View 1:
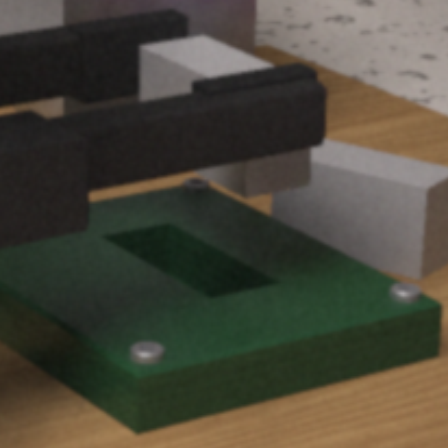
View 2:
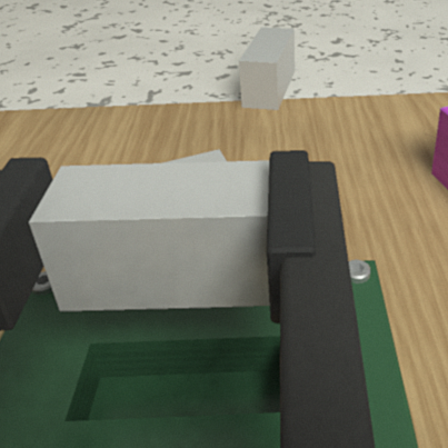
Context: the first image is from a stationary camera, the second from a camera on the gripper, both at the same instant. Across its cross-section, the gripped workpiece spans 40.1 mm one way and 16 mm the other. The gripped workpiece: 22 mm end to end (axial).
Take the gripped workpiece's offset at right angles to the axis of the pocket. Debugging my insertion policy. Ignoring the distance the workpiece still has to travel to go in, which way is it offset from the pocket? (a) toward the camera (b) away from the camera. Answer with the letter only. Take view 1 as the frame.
b

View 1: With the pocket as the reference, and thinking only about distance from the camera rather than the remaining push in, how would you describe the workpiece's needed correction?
Closer to the camera

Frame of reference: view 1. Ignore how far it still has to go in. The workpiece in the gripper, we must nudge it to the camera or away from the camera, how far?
To the camera, 4.8 mm.

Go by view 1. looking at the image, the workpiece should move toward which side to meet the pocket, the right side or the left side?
the left side
